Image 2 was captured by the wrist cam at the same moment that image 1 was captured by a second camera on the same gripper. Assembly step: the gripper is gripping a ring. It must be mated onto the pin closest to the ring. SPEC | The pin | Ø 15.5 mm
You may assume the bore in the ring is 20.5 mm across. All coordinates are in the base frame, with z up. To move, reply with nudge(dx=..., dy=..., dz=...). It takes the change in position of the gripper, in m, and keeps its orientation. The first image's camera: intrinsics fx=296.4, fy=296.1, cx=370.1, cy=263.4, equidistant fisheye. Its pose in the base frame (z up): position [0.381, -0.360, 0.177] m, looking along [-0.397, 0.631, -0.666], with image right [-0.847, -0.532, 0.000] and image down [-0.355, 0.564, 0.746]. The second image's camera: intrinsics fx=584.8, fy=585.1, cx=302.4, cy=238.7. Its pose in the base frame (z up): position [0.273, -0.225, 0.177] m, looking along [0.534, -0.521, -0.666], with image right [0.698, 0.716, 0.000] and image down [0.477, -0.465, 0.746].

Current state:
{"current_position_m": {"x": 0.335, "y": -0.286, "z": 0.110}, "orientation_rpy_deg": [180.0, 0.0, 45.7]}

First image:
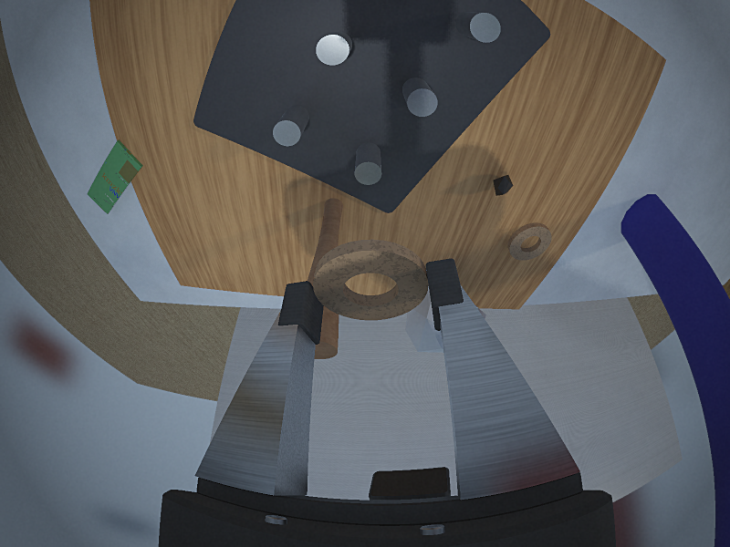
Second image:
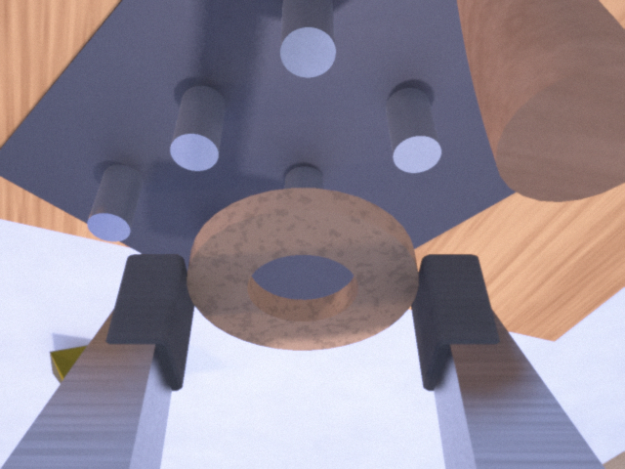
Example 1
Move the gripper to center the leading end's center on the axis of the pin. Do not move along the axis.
nudge(dx=0.001, dy=0.001, dz=0.000)

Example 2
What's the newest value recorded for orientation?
[180.0, 0.0, 45.7]
